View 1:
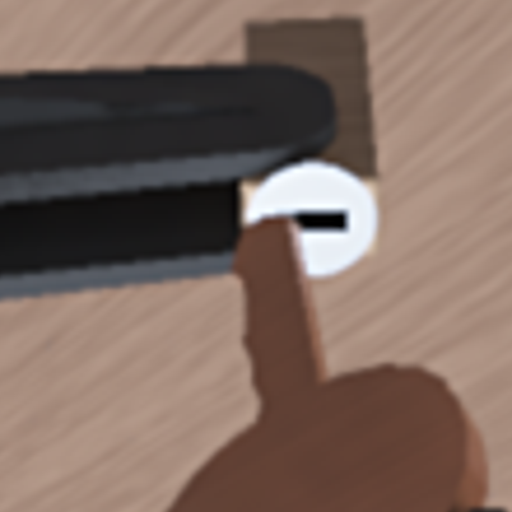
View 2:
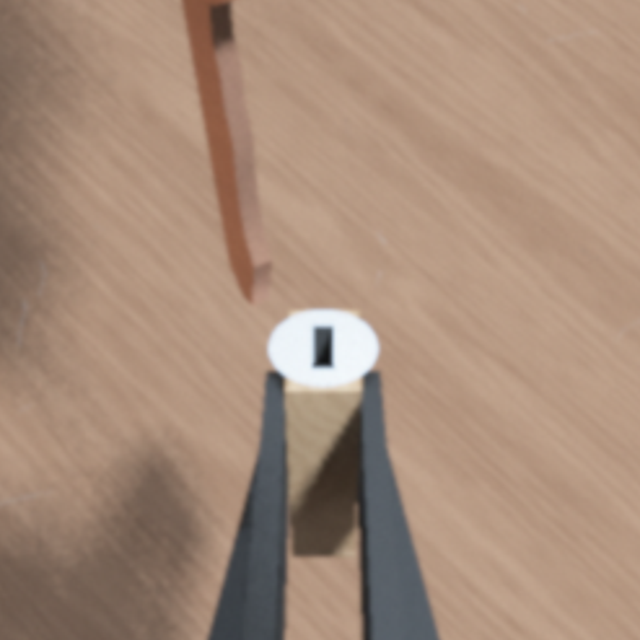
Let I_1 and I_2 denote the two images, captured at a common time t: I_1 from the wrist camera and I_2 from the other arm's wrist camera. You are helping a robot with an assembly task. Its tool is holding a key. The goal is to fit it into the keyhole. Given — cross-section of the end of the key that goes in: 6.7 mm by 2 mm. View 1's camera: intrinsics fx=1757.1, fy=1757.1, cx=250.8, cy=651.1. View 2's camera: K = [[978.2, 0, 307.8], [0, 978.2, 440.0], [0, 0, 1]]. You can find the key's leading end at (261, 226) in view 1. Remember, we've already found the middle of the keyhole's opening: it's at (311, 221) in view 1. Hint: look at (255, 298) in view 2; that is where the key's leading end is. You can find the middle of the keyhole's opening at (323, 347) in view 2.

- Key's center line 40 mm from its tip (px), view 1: (301, 476)
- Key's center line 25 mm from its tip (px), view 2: (218, 69)
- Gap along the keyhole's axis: 11.8 mm
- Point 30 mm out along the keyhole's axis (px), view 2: (322, 119)
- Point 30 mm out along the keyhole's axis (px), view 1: (318, 407)
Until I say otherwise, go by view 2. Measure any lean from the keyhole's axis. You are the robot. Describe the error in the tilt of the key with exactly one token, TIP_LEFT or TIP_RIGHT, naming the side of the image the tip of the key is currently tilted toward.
TIP_RIGHT
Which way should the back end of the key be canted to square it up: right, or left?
It should be canted right.
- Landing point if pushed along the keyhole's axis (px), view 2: (261, 376)
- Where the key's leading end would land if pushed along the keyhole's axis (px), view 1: (261, 159)
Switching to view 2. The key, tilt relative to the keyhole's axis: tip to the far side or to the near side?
Near side
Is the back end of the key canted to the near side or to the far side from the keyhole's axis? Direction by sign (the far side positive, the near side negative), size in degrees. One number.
5
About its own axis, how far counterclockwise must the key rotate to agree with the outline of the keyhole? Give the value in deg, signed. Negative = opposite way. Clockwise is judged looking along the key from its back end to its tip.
-31
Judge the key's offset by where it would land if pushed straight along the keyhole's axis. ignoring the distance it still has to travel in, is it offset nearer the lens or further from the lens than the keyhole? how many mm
nearer the lens, 4.5 mm
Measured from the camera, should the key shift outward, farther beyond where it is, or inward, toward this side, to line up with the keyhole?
Outward
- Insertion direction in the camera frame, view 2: [0.01, 0.65, 0.76]
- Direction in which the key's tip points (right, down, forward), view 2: [0.09, 0.71, 0.70]
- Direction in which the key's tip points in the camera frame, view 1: [-0.07, -0.66, 0.75]
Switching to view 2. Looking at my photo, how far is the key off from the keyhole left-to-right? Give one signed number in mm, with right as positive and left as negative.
-7.4 mm
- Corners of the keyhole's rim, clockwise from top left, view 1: (274, 211), (348, 208), (348, 231), (275, 234)
